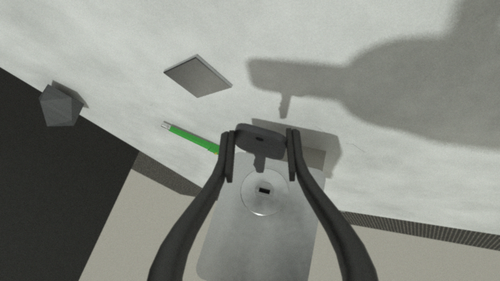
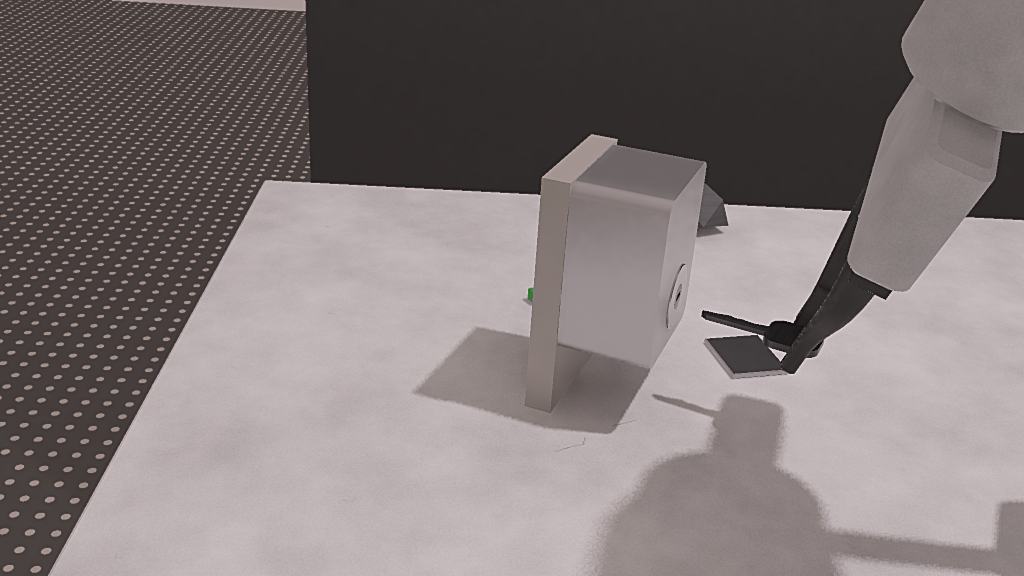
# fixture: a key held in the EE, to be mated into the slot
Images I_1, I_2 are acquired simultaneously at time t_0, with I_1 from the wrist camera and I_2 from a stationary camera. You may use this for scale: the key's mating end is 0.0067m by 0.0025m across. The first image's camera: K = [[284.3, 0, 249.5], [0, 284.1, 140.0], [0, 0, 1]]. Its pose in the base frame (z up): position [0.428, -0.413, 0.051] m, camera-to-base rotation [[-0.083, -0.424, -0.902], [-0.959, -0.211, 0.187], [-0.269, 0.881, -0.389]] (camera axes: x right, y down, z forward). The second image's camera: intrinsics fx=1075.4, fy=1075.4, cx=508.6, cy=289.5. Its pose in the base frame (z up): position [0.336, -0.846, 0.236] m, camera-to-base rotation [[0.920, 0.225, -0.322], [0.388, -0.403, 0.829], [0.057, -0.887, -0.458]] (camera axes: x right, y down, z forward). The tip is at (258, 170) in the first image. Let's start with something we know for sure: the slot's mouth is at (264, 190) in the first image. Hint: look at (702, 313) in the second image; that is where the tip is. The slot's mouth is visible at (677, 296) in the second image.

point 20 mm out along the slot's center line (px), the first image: (263, 181)
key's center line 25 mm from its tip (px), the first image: (259, 156)
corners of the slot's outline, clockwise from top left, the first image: (259, 187), (270, 190), (269, 194), (258, 191)
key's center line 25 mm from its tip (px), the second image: (753, 327)
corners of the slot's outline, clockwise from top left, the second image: (680, 290), (679, 296), (675, 302), (676, 296)
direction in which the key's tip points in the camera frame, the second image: [-0.89, -0.26, 0.38]
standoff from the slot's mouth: 11.6 mm
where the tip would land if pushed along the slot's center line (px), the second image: (678, 307)
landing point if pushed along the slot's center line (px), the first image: (259, 176)
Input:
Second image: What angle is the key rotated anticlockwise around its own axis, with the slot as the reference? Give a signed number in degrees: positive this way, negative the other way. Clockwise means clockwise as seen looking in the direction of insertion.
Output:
-2
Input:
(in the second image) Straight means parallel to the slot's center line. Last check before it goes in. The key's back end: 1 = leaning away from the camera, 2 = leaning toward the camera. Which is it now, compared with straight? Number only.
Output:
2
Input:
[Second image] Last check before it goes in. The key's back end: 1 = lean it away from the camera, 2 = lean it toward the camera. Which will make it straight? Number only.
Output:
1
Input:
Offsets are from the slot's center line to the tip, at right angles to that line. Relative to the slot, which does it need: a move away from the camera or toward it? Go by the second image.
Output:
toward
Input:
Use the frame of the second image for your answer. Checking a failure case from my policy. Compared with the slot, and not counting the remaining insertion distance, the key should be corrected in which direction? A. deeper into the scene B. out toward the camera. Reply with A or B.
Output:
B
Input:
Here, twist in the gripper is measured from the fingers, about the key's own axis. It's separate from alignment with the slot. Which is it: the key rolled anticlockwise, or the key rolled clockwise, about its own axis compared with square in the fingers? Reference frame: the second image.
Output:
clockwise
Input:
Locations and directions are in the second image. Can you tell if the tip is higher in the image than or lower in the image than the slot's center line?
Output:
lower
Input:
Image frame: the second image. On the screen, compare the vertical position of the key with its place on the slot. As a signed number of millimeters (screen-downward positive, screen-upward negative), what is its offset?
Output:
+5.1 mm
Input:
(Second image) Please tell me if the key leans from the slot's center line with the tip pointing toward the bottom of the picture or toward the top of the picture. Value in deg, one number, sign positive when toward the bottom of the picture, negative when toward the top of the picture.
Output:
-2
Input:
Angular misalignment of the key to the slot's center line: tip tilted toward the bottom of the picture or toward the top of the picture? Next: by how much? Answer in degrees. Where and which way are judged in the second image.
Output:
2° up
